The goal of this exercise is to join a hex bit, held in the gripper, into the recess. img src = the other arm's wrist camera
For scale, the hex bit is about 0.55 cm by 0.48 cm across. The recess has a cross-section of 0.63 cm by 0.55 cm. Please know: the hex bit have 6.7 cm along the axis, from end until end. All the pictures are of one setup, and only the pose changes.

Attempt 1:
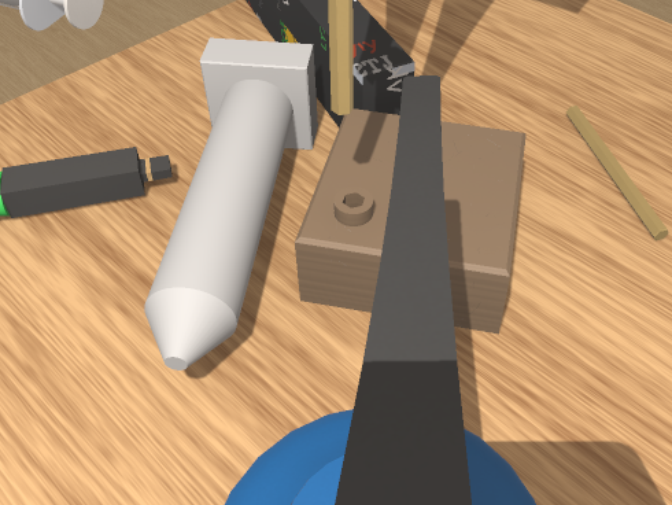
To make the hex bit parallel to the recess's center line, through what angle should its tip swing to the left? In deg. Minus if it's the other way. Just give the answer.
-1
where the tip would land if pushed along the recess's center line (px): [344, 193]

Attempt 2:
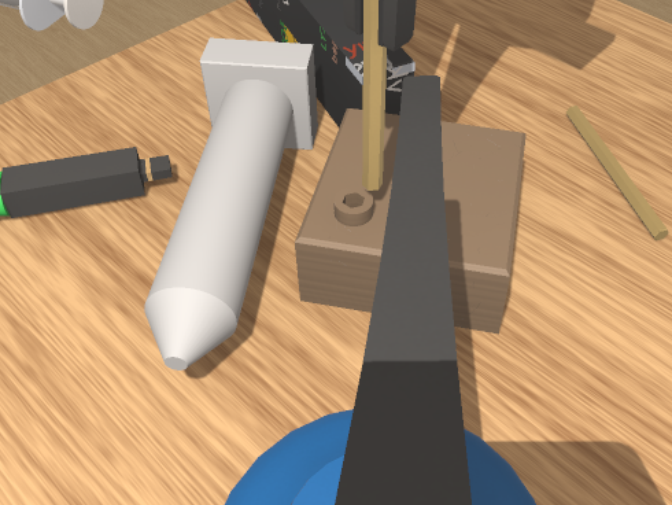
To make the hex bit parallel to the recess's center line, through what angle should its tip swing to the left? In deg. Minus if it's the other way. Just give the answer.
-1
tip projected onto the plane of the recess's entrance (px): [372, 194]

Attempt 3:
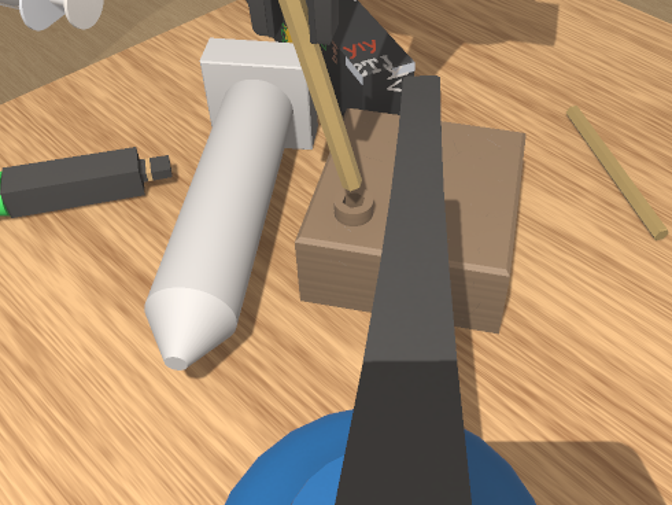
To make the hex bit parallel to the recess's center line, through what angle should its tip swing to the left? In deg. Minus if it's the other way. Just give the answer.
12
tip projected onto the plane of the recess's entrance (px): [352, 200]

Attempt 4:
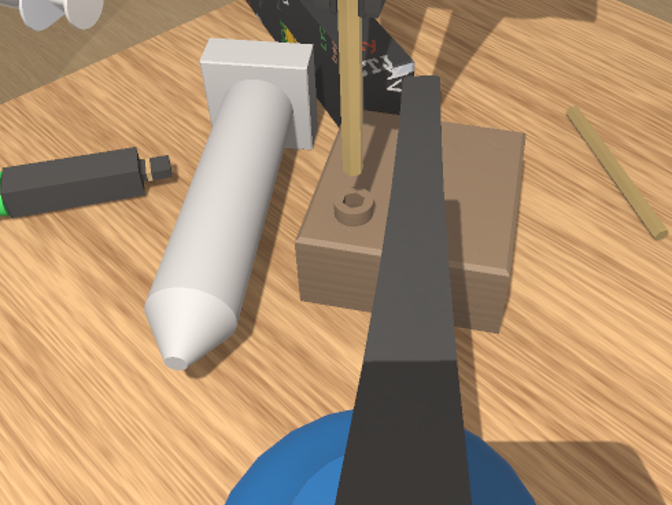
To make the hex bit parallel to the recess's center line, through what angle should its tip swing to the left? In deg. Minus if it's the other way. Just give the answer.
0
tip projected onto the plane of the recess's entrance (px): [353, 200]

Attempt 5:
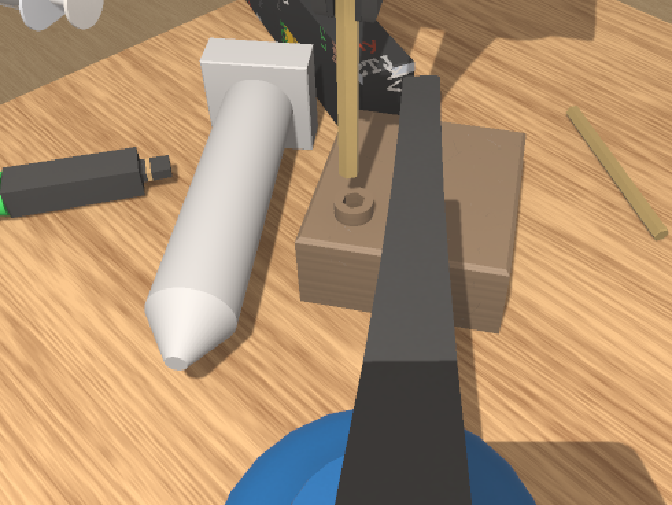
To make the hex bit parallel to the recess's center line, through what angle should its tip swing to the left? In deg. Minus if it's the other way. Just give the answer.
-1
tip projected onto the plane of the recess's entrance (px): [349, 194]

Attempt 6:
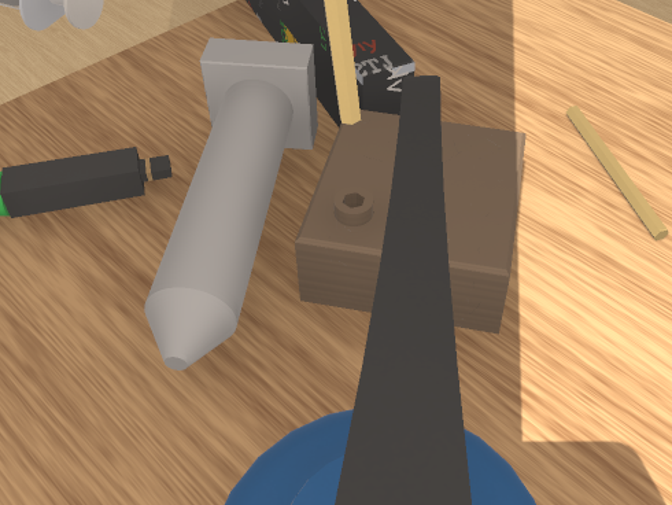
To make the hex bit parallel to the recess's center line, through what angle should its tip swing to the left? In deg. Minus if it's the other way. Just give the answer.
5
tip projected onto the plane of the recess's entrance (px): [352, 203]
